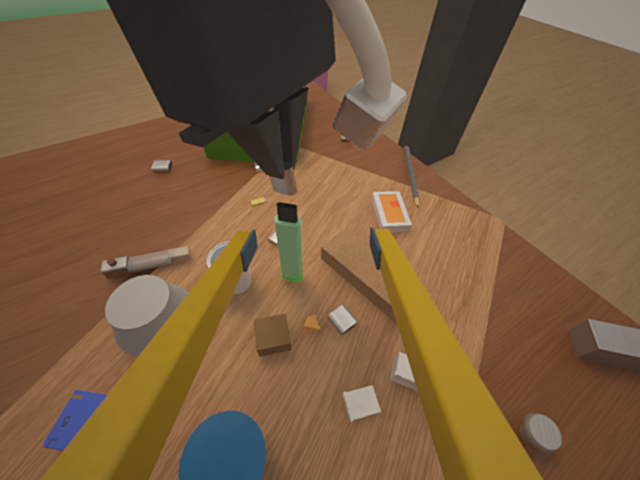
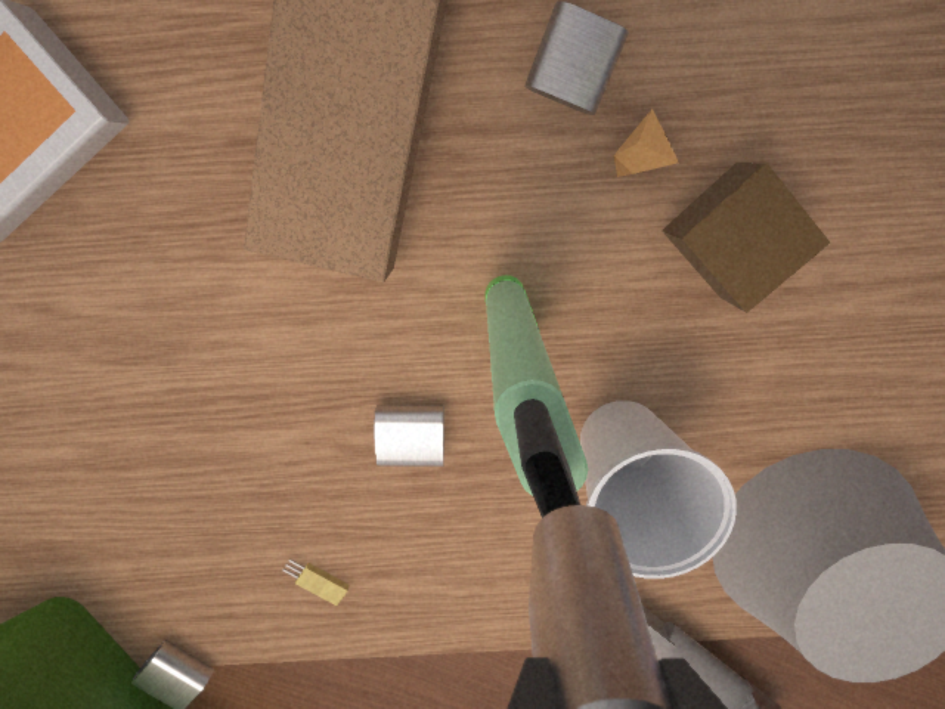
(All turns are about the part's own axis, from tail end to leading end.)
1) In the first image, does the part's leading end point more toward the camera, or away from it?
away
